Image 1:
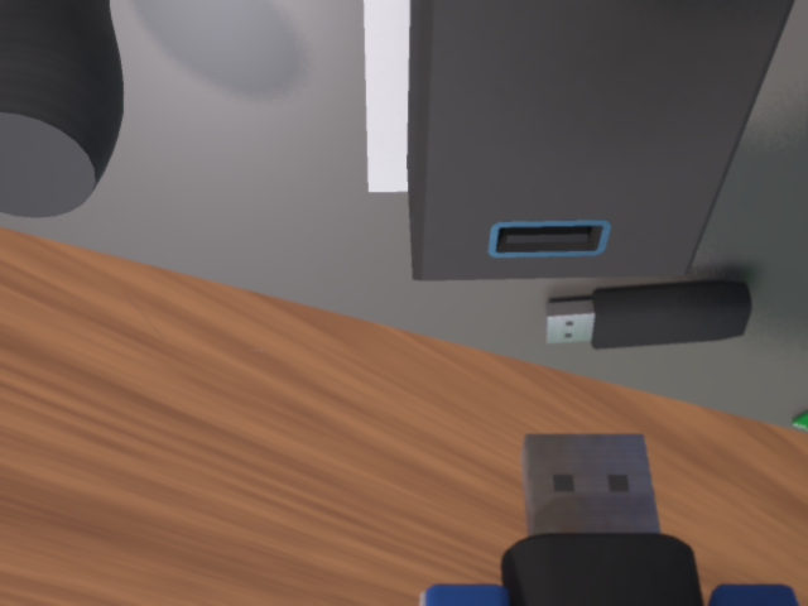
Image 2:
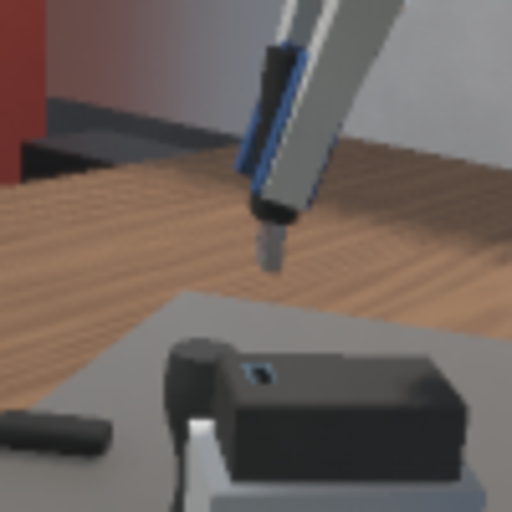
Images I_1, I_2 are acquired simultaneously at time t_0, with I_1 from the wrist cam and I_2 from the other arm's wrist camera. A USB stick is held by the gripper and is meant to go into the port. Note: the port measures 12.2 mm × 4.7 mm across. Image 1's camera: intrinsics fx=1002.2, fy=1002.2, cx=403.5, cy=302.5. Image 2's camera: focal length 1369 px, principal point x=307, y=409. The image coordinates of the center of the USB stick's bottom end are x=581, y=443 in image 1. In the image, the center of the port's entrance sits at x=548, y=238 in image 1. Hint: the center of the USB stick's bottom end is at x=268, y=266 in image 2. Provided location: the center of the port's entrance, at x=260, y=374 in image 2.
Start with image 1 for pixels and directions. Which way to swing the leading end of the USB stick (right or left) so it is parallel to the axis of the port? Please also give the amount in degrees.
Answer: 1° left
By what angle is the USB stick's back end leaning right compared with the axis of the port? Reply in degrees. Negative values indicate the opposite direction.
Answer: -1
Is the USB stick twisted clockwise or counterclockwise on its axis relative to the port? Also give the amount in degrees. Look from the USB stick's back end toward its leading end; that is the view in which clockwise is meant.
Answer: 1° counterclockwise
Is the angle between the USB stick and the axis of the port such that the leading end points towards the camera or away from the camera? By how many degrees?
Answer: 3° away
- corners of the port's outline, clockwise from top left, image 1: x=498, y=226, x=603, y=224, x=597, y=250, x=495, y=252
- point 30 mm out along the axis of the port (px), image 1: x=585, y=469
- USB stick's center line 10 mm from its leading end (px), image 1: x=592, y=535
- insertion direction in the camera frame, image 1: [-0.04, -0.81, 0.59]
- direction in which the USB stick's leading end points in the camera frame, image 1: [0.00, -0.78, 0.62]
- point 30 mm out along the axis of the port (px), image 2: x=268, y=254
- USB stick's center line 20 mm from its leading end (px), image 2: x=276, y=182
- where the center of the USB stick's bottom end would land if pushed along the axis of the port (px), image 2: x=260, y=374
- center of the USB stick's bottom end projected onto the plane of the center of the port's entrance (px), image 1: x=548, y=238
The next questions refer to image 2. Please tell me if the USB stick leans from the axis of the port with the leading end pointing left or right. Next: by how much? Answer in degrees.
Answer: 2° left
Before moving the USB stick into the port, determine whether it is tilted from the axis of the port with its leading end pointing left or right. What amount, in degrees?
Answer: 2° left
